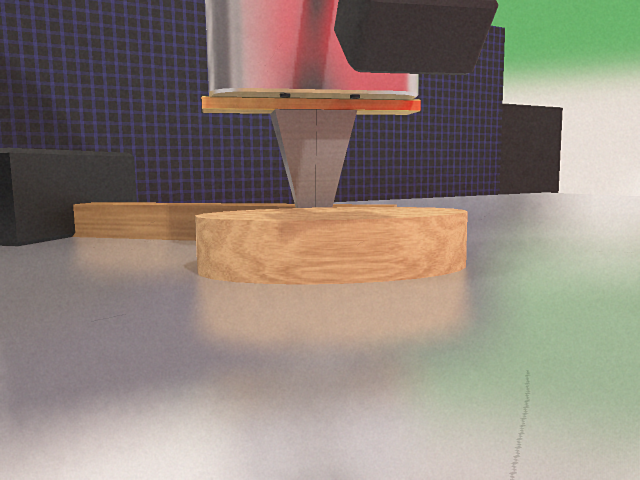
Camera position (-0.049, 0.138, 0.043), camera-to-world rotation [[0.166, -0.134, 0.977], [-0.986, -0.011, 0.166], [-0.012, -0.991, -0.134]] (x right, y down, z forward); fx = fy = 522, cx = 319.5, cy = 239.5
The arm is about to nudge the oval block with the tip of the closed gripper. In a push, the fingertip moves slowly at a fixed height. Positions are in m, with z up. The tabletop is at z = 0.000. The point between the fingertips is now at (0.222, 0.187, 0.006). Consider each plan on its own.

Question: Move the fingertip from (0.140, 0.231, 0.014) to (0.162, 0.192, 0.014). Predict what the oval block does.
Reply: It slides along with almost no turn.

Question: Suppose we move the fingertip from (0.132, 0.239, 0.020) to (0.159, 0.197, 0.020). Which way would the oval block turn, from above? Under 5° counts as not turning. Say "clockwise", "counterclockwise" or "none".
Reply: none

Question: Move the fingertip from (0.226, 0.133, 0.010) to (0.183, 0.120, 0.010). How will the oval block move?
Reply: It slides, and turns clockwise by about 25° (seen from above).

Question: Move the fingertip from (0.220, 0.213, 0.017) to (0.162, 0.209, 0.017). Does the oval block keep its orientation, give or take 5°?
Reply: No.

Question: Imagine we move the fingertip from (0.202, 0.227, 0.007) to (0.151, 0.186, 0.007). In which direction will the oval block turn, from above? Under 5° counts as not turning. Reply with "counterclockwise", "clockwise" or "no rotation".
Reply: counterclockwise

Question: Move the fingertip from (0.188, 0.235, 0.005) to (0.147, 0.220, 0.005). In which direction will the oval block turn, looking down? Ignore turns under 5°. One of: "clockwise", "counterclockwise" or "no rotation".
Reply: counterclockwise
